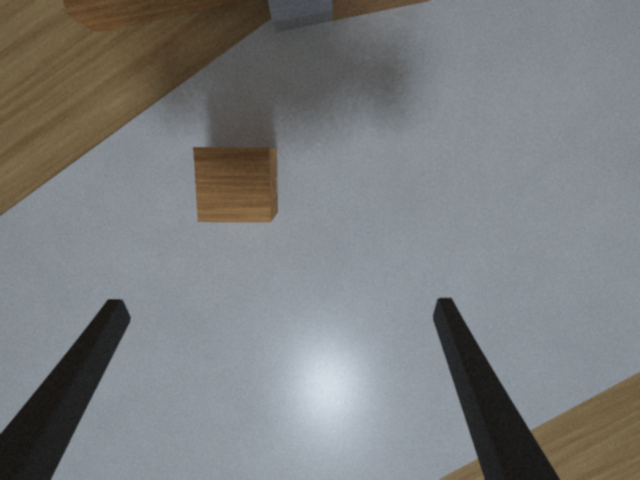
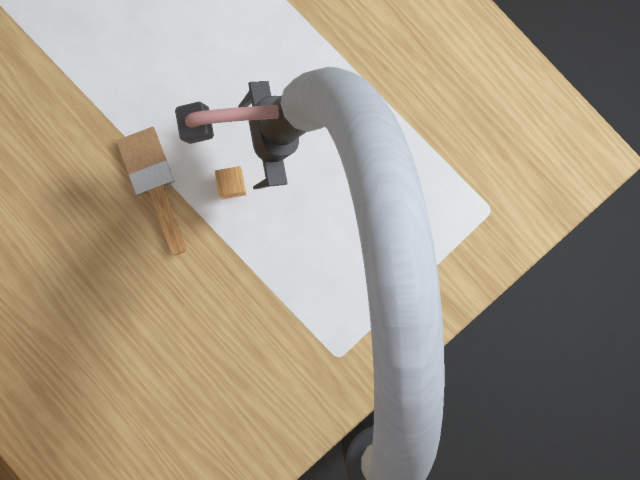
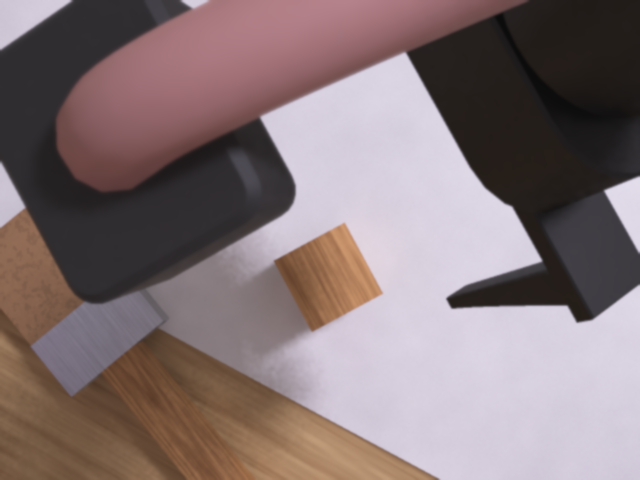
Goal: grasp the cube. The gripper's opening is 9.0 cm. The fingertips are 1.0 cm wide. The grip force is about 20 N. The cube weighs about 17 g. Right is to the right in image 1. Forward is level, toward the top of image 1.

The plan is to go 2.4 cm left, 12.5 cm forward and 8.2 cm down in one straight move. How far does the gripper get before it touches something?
About 12.8 cm
